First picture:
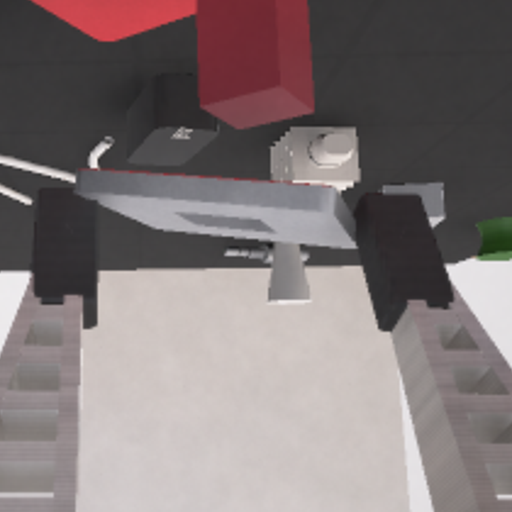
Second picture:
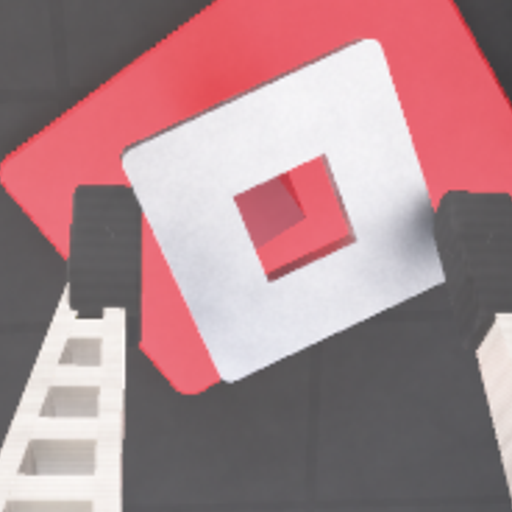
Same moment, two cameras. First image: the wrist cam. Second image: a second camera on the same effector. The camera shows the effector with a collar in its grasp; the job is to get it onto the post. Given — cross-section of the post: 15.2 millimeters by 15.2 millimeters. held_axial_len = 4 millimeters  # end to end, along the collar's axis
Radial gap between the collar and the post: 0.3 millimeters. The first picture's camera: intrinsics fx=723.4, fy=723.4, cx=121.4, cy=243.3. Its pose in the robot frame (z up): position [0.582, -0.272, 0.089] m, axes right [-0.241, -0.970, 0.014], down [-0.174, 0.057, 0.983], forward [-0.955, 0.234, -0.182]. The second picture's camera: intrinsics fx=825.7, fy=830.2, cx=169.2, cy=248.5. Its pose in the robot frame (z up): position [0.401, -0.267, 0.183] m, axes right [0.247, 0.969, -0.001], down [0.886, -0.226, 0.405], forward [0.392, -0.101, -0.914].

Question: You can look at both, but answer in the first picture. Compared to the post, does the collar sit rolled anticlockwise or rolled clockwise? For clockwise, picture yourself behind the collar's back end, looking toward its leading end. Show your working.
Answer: Across its leading end, its midline runs from [122, 192] to [350, 210]
Matched to the post, that would run from [133, 196] to [344, 205]
So it's rolled about 13° clockwise
Final answer: Clockwise
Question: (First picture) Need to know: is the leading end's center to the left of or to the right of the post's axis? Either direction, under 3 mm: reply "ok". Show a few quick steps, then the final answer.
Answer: Leading end at [229, 200], post at [258, 109]
Gap along the axis ≈ 15.3 mm
Pushed straight on, it lands at [225, 120]
Its miss has a component of 32.8 px to the left
Scale that way ≈ 5.58 px/mm
Offset = 32.8 / 5.58 = 5.9 mm
Final answer: Left
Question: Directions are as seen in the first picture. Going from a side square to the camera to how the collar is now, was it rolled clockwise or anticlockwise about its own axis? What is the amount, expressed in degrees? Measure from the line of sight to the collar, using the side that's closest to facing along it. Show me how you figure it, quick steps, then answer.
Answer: Across its leading end, its midline runs from [122, 192] to [350, 210]
Square to the camera, that would run from [114, 186] to [349, 215]
So it's rolled about 16° anticlockwise
Final answer: Anticlockwise, 16°
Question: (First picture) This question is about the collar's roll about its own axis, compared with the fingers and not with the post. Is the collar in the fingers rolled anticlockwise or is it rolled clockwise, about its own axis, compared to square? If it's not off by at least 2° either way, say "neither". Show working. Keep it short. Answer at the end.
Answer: Across its leading end, its midline runs from [122, 192] to [350, 210]
Square in the fingers, that would run from [113, 183] to [344, 218]
So it's rolled about 25° anticlockwise
Final answer: Anticlockwise
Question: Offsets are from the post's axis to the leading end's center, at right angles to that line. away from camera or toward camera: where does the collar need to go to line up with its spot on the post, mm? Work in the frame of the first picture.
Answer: toward camera, 4.4 mm
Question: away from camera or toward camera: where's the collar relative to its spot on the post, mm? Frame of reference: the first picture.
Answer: away from camera, 4.4 mm
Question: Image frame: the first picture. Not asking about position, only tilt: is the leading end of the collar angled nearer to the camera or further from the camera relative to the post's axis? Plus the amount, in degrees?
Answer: Nearer, 4°
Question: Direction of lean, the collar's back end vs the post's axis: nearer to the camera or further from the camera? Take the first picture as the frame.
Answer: Further
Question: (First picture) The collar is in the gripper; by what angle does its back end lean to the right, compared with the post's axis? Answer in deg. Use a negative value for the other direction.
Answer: -10
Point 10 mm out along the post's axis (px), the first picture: [260, 163]
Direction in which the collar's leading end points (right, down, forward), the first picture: [0.15, -0.99, 0.08]
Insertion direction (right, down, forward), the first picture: [-0.01, -0.98, 0.18]
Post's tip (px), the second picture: [248, 209]
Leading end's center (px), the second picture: [289, 212]
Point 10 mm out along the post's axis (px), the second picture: [253, 230]
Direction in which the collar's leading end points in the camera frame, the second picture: [-0.16, -0.30, 0.94]
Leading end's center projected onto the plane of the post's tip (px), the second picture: [277, 181]
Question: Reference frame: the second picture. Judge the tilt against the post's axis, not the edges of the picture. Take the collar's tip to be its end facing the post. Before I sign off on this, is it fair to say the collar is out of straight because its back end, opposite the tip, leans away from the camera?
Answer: No
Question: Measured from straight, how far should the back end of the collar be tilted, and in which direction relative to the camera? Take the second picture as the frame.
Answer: 3°, away from the camera
